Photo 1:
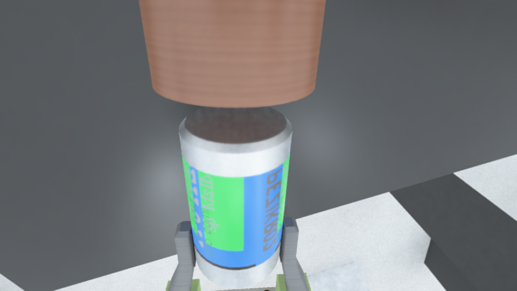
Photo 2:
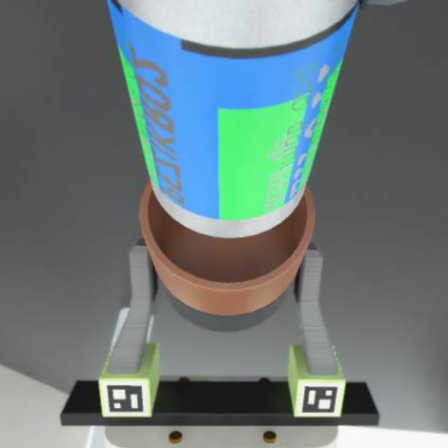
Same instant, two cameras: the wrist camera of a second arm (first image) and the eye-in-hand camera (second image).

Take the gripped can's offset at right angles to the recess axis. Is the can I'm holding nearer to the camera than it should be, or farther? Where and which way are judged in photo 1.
It's farther than it should be.
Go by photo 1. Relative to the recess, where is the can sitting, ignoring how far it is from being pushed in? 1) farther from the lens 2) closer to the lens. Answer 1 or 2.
1
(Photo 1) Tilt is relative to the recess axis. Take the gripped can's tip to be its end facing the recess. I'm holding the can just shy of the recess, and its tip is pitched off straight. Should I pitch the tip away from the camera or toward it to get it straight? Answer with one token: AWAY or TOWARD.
AWAY
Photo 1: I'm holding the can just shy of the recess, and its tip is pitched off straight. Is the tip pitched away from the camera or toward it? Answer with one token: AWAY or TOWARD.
TOWARD
